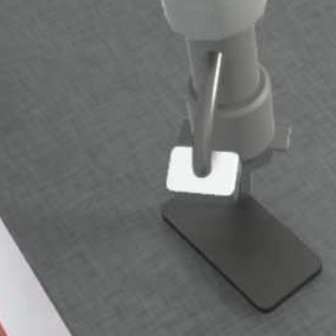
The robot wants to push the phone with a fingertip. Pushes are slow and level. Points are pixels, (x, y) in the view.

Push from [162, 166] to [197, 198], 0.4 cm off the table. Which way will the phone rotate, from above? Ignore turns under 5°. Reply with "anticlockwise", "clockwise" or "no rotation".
no rotation
